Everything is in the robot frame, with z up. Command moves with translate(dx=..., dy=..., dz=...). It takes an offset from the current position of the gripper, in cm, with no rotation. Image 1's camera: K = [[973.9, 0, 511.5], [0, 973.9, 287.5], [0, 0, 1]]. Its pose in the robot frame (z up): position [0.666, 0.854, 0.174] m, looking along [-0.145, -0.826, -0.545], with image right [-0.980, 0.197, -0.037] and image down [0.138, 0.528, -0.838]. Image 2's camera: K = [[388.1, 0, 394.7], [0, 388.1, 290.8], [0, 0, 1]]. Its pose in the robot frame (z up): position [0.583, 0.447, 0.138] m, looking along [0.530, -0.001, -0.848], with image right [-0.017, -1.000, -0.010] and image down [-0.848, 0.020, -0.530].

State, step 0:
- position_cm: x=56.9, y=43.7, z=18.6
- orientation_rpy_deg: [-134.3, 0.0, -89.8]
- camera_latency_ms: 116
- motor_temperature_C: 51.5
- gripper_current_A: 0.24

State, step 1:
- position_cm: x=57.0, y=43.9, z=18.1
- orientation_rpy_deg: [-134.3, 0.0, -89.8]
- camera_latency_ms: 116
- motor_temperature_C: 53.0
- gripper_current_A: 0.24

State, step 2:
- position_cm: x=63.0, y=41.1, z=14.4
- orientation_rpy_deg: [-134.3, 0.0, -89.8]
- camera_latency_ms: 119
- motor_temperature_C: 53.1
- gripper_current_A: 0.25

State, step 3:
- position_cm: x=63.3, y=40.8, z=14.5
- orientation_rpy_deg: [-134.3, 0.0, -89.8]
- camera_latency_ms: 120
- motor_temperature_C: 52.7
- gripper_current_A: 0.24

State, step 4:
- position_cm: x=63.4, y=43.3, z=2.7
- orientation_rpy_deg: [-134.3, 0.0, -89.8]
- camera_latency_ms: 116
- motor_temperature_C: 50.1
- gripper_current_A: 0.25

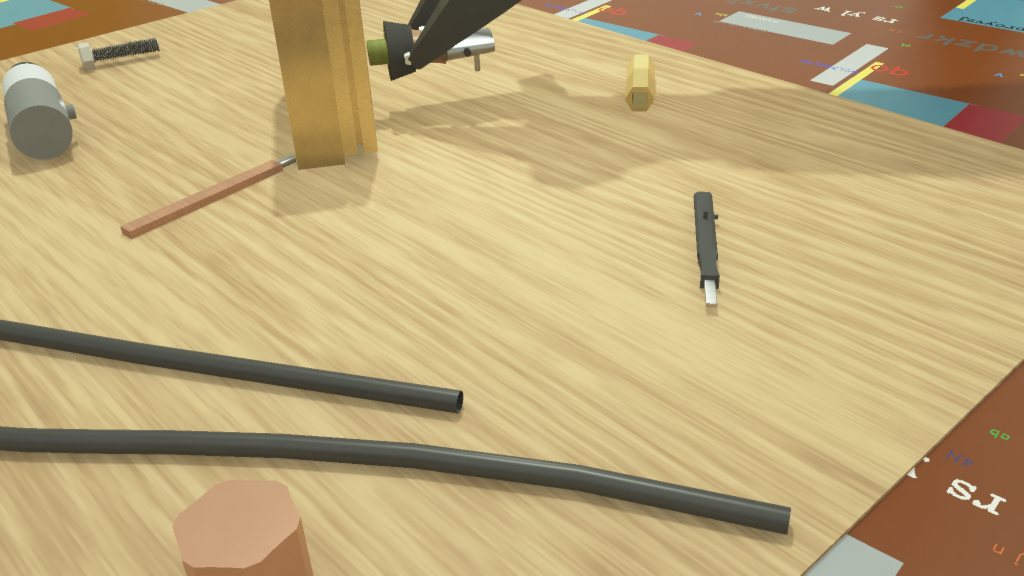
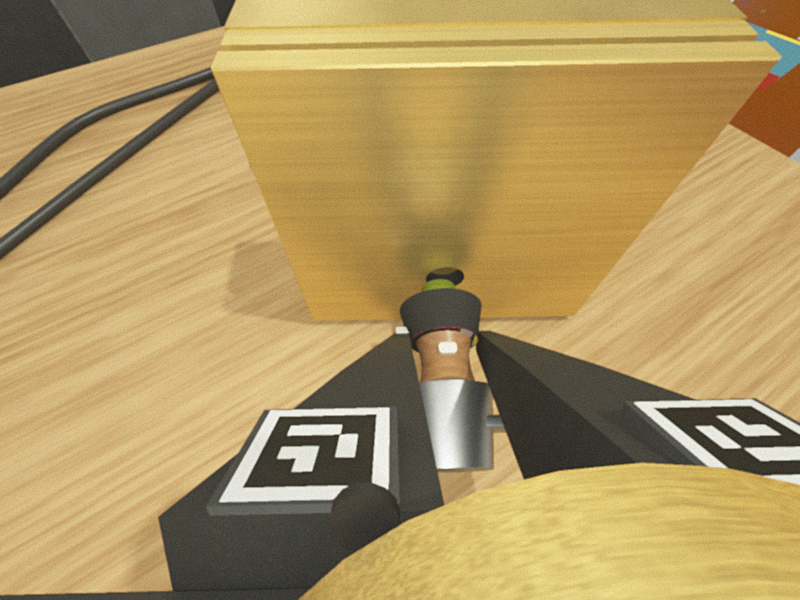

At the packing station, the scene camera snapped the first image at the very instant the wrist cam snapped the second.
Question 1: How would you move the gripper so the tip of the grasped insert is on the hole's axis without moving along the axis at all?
translate(dx=0.0, dy=-0.2, dz=0.2)

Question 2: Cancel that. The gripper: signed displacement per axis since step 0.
x=6.5, y=-0.4, z=-15.9

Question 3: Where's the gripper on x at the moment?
63.4 cm

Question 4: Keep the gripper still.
translate(dx=0.0, dy=0.0, dz=0.0)
